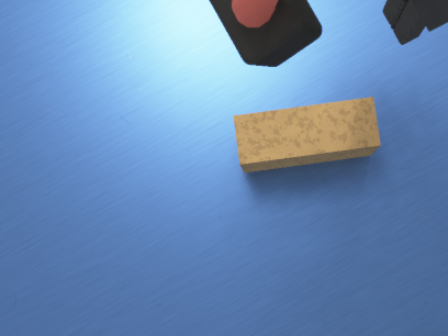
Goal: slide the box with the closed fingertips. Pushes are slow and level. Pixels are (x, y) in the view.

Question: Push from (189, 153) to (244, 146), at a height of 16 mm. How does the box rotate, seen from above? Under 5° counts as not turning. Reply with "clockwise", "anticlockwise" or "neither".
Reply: neither
